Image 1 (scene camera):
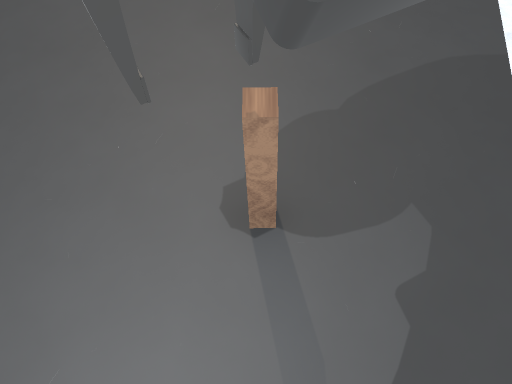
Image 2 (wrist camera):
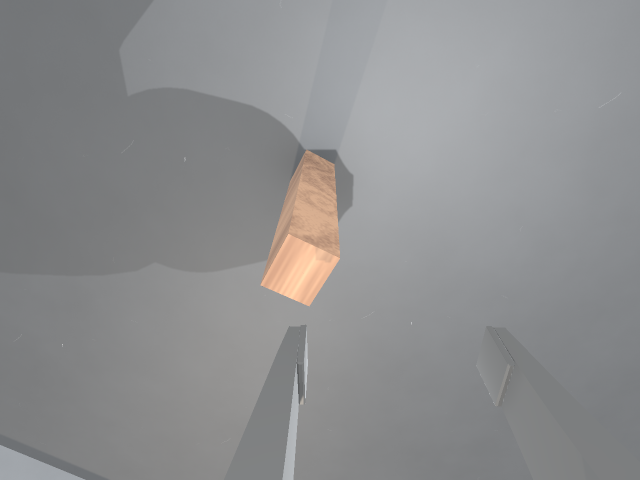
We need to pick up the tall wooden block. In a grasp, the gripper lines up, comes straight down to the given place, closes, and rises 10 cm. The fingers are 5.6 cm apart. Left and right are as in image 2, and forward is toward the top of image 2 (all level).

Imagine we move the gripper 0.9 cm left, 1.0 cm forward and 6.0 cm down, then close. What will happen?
A finger hits the tall wooden block on the way in.
